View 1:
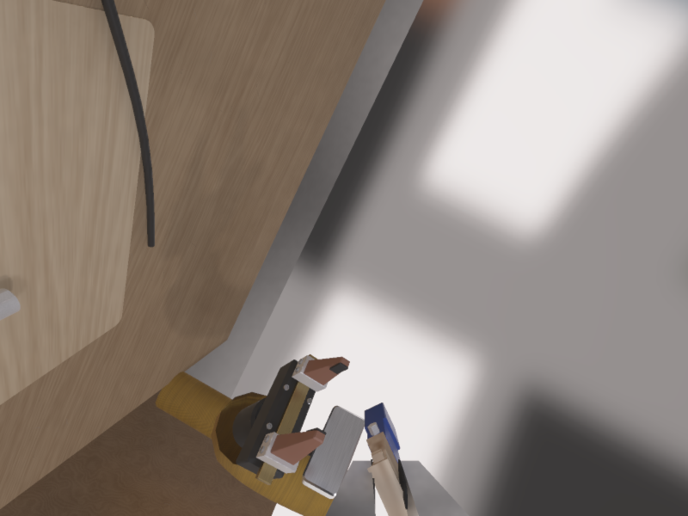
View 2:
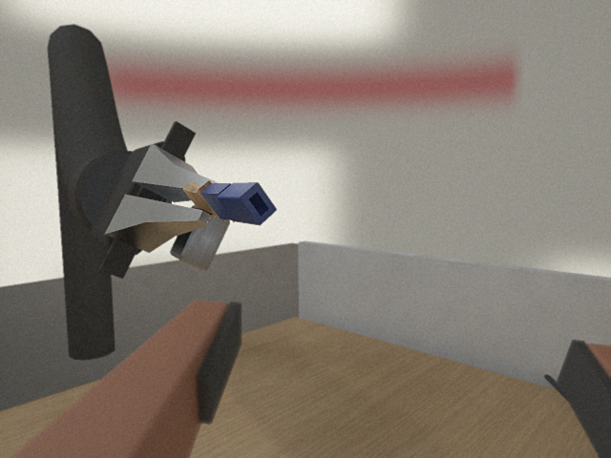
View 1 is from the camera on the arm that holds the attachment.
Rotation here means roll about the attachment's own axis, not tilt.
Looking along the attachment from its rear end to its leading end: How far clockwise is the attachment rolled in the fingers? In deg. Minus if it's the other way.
-25

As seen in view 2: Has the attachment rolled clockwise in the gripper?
Yes

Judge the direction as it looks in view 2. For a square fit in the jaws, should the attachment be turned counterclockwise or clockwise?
Counterclockwise

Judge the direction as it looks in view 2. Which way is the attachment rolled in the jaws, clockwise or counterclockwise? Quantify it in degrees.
Clockwise, 25 degrees
